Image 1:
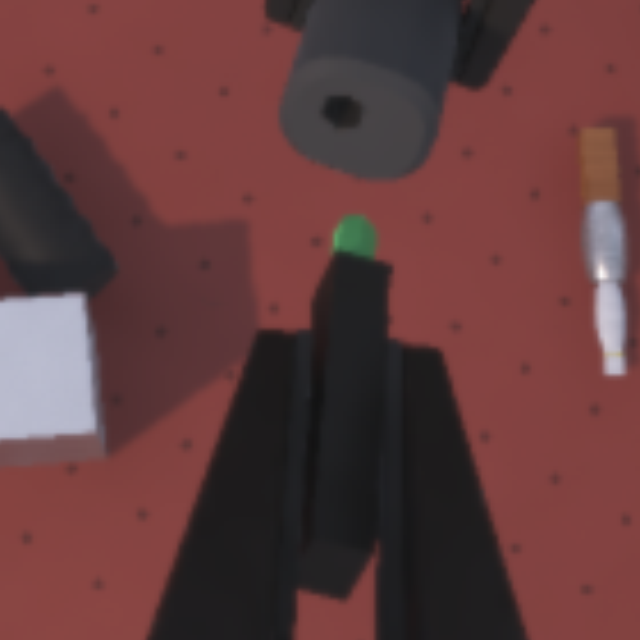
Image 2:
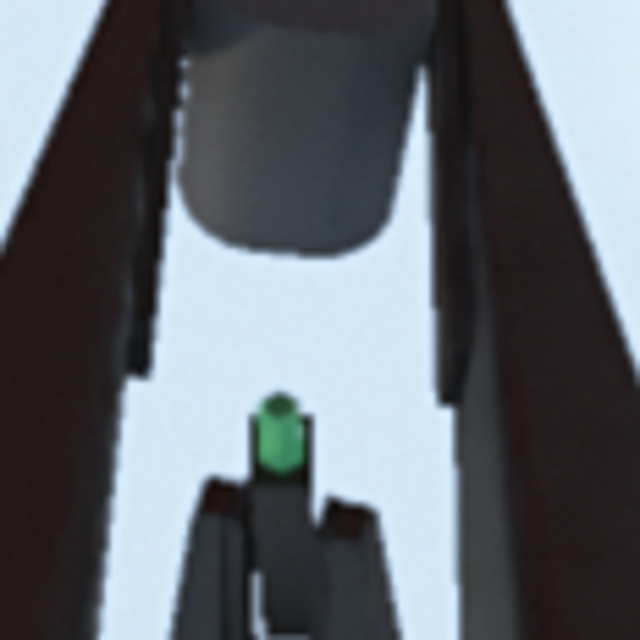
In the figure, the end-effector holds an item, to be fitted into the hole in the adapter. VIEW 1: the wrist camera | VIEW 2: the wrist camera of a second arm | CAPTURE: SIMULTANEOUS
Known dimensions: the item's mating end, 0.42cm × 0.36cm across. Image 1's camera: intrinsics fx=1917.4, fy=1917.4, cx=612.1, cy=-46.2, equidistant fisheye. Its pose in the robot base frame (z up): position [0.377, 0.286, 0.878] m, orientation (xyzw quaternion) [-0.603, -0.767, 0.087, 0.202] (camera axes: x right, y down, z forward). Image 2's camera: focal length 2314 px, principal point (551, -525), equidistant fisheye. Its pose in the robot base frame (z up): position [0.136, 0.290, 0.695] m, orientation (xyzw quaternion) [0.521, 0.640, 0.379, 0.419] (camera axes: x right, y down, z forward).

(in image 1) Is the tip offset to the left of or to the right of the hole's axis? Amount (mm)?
right, 3.9 mm
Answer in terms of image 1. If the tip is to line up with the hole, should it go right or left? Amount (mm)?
left, 3.9 mm
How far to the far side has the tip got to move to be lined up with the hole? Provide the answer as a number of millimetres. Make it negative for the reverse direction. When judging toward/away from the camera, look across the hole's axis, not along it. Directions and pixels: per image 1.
5.0
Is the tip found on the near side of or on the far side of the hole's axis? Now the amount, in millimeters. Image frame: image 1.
near side, 5.0 mm
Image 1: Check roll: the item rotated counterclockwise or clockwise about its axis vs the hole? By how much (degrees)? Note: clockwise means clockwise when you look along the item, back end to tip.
Unclear from this view: probably between 9 degrees clockwise and 21 degrees counterclockwise. I'd look again from closer, or from another side.
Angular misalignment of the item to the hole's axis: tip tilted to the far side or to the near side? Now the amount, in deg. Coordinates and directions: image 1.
near side, 1 degree
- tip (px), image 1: (356, 224)
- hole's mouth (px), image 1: (343, 112)
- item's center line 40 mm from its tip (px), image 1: (329, 567)
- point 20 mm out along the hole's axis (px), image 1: (310, 238)
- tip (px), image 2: (279, 404)
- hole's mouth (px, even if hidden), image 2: (260, 199)
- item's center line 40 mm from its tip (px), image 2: (290, 609)
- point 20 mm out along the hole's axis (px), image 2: (243, 335)
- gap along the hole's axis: 21.9 mm
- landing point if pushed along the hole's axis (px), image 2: (301, 260)
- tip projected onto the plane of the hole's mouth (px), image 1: (389, 85)
